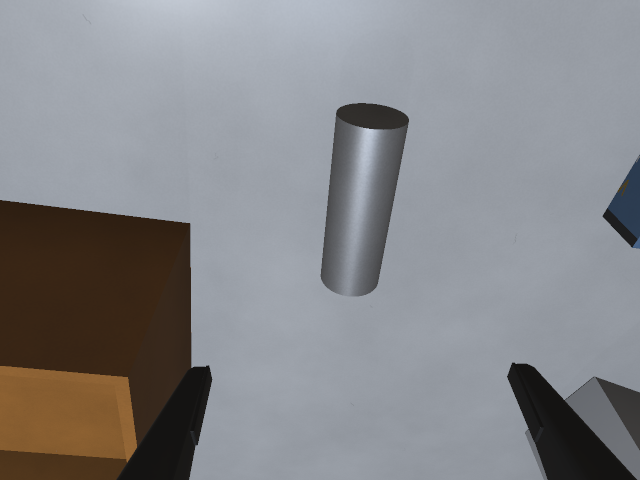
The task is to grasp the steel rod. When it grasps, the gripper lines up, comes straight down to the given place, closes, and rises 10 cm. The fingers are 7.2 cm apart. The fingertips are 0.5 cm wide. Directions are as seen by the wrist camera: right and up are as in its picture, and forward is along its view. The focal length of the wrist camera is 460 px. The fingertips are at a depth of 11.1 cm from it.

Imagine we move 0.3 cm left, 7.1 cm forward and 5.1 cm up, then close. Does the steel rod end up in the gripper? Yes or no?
Yes
